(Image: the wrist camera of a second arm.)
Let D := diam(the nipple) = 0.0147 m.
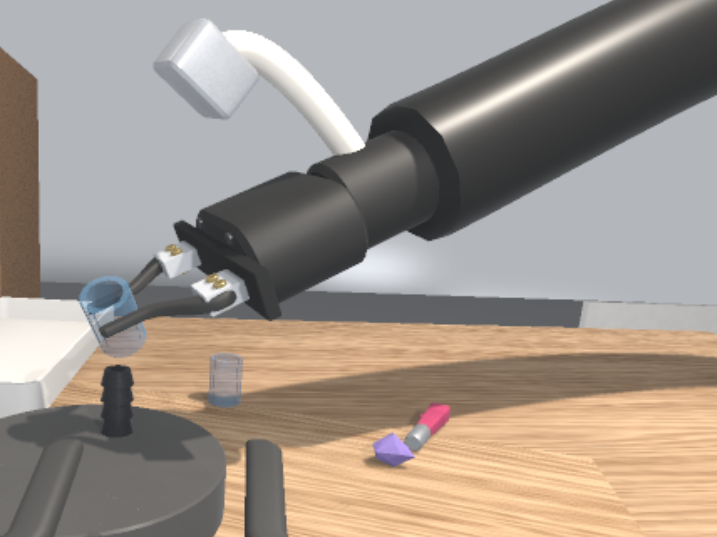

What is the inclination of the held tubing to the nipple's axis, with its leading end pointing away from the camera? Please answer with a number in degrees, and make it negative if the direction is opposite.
+36

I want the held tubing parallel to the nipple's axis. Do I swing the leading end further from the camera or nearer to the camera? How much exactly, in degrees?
nearer, 36°

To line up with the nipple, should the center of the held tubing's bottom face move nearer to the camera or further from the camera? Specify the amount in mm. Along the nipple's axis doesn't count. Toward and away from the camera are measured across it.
Hard to tell from this view: somewhere between 0.0 mm and 11.0 mm further. A closer look or another angle would help.

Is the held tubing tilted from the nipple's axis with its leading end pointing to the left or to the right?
right

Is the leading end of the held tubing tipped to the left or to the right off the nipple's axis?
right

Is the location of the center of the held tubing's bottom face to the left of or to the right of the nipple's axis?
right

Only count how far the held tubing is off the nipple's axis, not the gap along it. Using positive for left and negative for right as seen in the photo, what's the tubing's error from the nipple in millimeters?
-2.4 mm
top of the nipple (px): (117, 368)
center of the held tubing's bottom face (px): (123, 339)
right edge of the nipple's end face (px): (130, 368)
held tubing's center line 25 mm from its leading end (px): (107, 302)
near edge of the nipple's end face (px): (117, 372)
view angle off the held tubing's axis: 41°
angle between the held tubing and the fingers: 90°
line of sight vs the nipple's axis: 72°
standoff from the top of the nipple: 14.3 mm
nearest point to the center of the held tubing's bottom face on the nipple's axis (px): (118, 337)
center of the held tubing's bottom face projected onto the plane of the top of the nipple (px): (123, 370)
